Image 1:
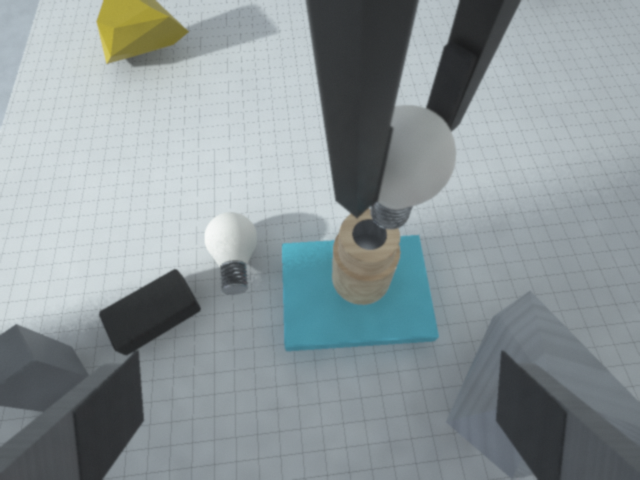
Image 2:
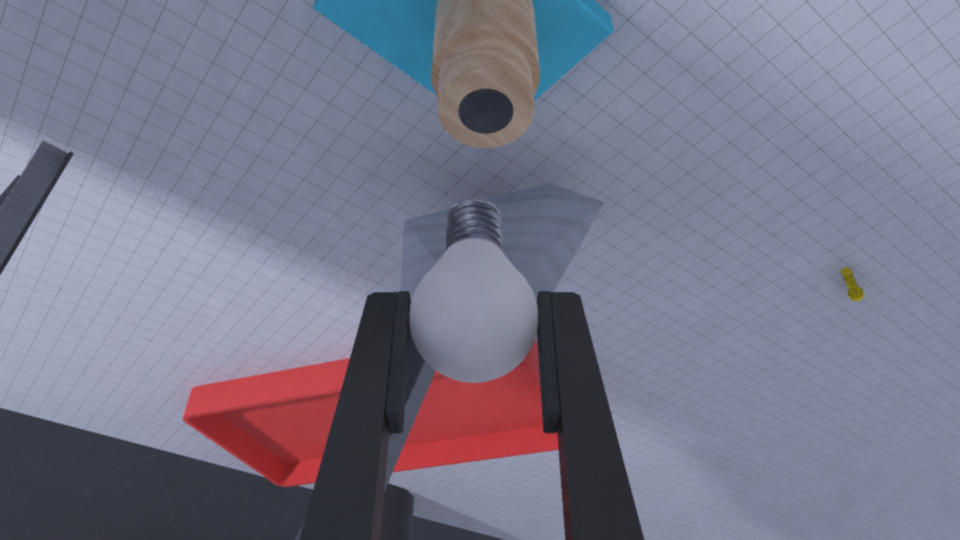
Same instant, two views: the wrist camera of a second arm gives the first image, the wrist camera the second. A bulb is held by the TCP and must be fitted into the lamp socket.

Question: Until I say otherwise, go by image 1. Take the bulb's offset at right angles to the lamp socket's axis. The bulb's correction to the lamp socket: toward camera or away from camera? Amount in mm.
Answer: Away from camera, 5.8 mm.
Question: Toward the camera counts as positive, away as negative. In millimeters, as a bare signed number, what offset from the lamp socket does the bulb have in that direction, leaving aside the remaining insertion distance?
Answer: 5.8
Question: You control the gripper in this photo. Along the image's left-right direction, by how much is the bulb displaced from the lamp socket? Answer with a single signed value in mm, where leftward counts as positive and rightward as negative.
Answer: -4.8 mm
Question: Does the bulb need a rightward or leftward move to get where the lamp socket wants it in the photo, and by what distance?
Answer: Leftward, 4.8 mm
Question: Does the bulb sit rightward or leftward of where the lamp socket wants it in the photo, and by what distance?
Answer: Rightward, 4.8 mm
